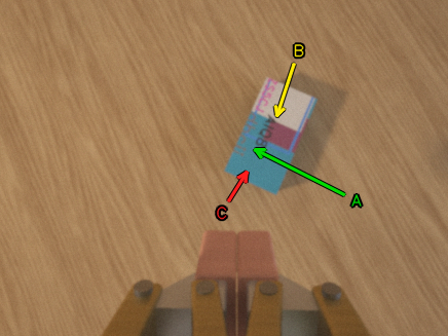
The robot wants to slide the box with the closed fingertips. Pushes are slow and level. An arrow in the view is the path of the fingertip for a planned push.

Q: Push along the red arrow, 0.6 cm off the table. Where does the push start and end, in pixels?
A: From (229, 200) to (246, 172)

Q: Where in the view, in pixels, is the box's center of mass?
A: (269, 136)

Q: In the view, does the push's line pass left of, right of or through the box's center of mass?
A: Through it

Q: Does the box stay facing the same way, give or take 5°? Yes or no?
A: Yes
